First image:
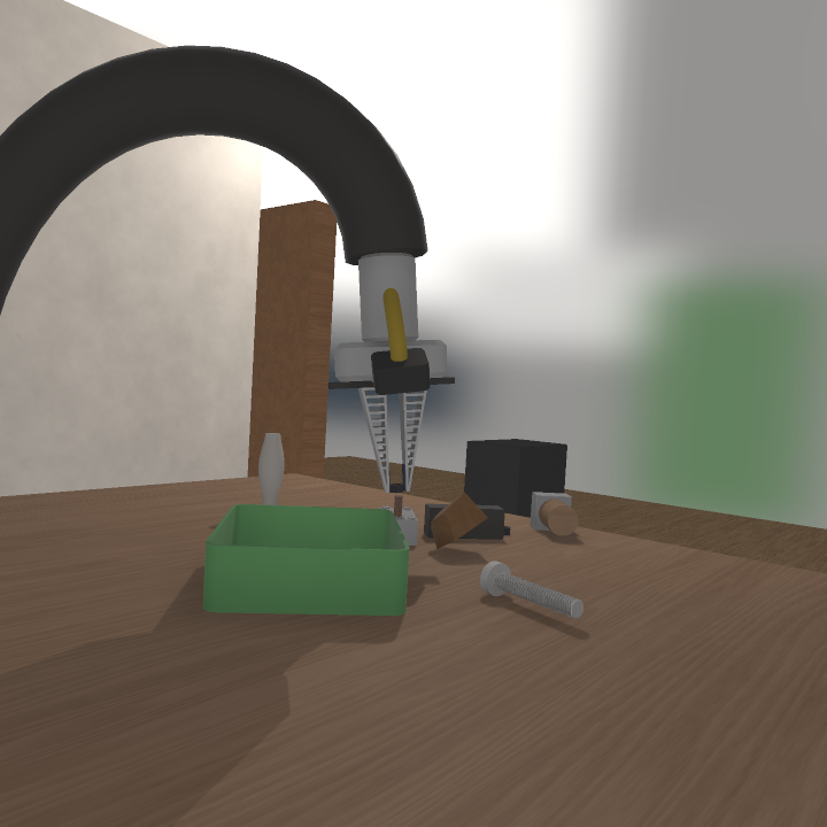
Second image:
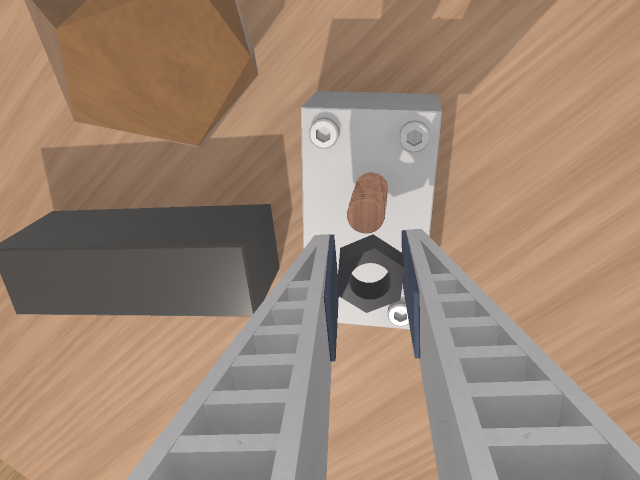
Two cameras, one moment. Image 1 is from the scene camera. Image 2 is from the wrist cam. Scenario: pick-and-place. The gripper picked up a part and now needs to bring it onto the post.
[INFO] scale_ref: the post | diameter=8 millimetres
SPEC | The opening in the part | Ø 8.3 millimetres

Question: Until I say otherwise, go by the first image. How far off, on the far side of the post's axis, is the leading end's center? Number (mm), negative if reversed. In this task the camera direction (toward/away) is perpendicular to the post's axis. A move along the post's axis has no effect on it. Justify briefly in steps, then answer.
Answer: The first image: leading end at [396, 491], post at [398, 496]
The second image: leading end at [369, 265], post at [365, 216]
Let g be the gap along the axis, d the offset away from the first image's camera, and s the offset to the right in the first image
s ≈ -2.1 mm
In the first image it looks 3.6 mm out along the axis: 0.99 g + 0.16 d = 3.6
In the second image it looks 9.8 mm out along the axis: 0.39 g + 0.92 d + 0.07 s = 9.8
Solving: g = 2.0 mm, d = 10.0 mm
Answer: 10.0

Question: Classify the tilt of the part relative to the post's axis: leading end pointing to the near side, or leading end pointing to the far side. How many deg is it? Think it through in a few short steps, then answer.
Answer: If it were straight, the part would be seen about 81° from end-on
It's seen about 81° from end-on
Its back end leans 81 - 81 = 0°
Answer: 0 degrees

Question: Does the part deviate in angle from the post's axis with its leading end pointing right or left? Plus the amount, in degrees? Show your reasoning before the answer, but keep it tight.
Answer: Leading end at [396, 491]
10 mm back along its center line: [396, 480]
If it were straight, that would be at [397, 480]
The difference has a component of 1.1 px left
At about 1.1 px/mm, that's 1.1 / 1.1 = 1.0 mm
Its back end leans asin(1.0 / 10) = 6° that way, so its leading end points right
Answer: Right, 6 degrees

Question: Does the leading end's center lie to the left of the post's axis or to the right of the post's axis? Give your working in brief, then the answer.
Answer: Leading end at [396, 491], post at [398, 496]
Gap along the axis ≈ 2.1 mm
Pushed straight on, it lands at [396, 494]
Its miss has a component of 2.3 px left
Scale that way ≈ 1.11 px/mm
Offset = 2.3 / 1.11 = 2.1 mm
Answer: Left
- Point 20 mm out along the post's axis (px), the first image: [400, 473]
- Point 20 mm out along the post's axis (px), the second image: [356, 262]
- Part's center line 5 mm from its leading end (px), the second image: [370, 277]
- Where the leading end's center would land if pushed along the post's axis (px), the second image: [370, 260]
